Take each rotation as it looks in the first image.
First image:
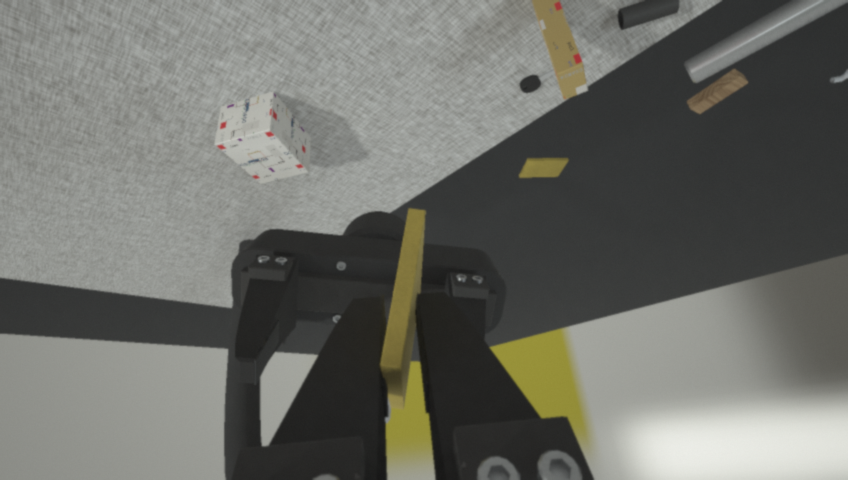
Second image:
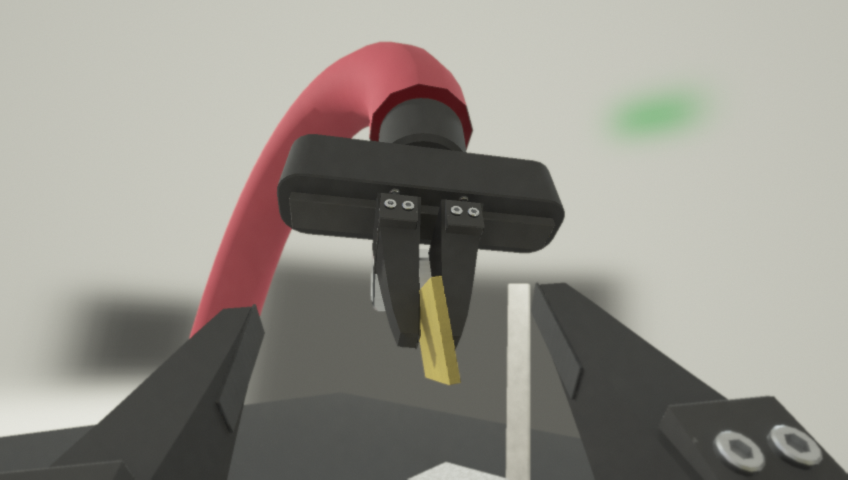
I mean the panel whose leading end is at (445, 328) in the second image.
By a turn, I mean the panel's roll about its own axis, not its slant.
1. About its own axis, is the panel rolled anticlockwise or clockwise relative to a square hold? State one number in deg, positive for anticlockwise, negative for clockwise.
-12.7

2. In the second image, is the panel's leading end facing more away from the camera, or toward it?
Toward
